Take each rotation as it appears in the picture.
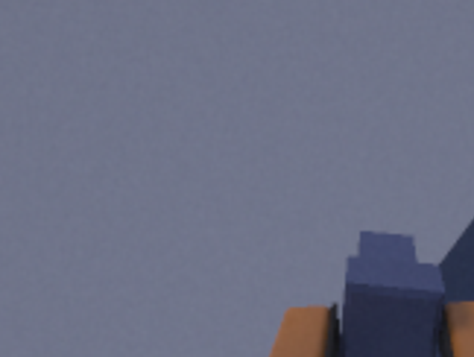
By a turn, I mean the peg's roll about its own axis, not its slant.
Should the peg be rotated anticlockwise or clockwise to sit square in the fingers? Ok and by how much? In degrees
7.8° anticlockwise

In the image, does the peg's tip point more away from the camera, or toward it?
away
